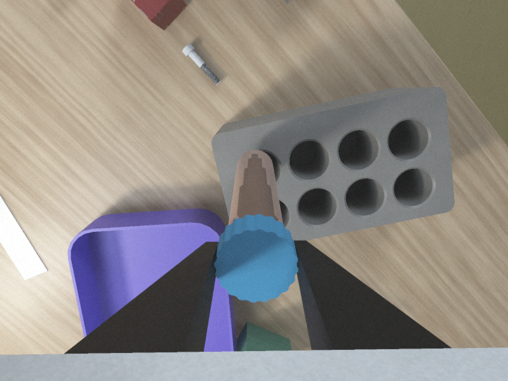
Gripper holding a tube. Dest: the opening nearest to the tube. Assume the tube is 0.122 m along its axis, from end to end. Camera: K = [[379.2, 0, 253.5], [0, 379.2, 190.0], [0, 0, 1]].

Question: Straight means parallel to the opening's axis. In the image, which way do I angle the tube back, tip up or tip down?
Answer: Tip down

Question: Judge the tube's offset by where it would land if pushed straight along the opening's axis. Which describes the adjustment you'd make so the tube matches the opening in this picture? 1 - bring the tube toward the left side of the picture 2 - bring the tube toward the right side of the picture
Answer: 2

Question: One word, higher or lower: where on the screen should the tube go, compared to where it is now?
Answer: lower

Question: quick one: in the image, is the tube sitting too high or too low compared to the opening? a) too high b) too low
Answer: a
